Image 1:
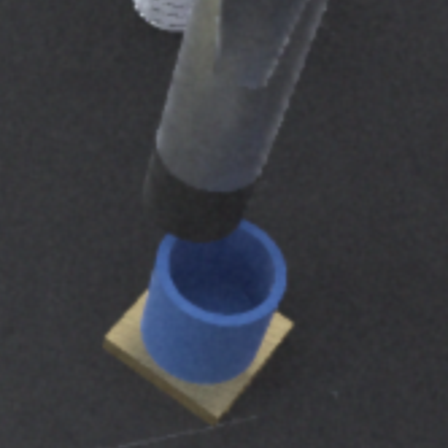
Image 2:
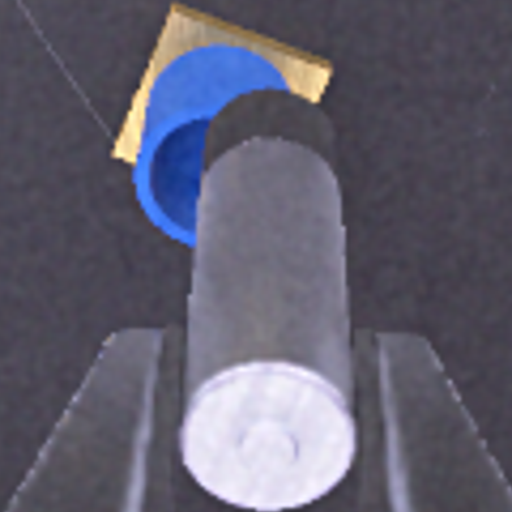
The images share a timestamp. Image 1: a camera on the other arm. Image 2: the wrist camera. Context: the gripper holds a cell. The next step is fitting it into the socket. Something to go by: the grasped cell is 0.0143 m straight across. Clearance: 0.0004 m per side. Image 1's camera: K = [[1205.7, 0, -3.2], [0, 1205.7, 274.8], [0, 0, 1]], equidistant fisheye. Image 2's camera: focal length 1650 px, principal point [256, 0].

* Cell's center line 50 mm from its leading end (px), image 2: [267, 441]
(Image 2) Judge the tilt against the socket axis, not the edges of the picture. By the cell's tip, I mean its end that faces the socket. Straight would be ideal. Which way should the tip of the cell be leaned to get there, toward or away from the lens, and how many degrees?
Away from the lens, 2°
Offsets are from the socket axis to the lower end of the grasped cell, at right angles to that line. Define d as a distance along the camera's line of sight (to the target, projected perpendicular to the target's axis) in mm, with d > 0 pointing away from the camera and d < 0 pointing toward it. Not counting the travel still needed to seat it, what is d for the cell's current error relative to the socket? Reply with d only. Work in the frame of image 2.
-7
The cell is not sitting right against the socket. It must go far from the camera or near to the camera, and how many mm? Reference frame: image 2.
Far from the camera, by 7 mm.
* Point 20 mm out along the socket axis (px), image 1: [251, 179]
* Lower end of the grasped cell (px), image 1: [193, 200]
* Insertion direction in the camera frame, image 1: [-0.03, 0.54, 0.84]
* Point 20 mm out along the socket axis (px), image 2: [208, 268]
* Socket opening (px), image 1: [222, 267]
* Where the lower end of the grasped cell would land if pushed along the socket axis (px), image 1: [188, 220]
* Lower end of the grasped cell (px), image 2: [270, 146]
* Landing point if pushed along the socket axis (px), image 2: [270, 127]
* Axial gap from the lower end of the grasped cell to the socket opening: 5 mm
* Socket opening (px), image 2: [215, 177]
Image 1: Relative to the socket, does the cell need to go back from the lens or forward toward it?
Forward toward the lens, 6 mm.
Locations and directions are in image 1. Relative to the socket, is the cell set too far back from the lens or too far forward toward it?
Too far back from the lens, 6 mm.
